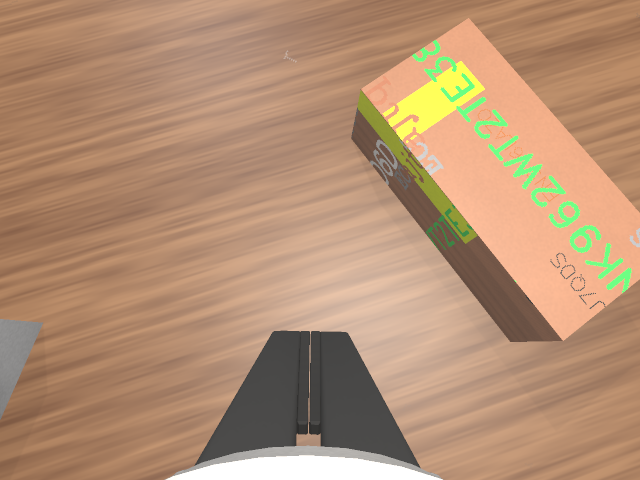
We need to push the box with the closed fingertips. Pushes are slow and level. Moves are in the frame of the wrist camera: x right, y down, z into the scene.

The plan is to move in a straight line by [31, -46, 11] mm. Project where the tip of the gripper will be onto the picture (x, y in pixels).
[425, 158]

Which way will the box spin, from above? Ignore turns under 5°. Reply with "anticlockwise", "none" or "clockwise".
clockwise

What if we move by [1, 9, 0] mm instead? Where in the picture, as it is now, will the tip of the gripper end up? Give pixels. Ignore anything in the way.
[314, 373]

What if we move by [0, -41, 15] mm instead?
[311, 179]

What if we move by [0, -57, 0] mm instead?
[310, 108]
